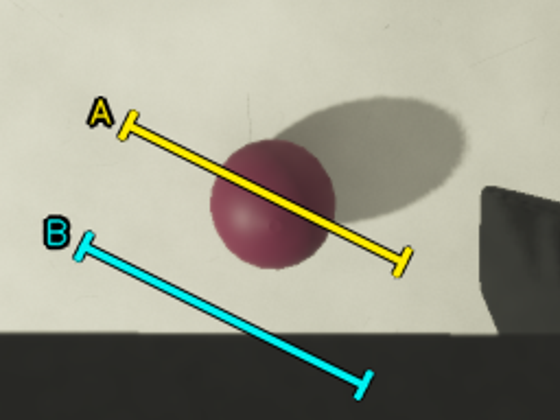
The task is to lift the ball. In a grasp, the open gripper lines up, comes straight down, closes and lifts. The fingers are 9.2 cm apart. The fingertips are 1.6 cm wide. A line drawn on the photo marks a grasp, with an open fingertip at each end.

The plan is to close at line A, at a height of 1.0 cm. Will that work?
Yes.
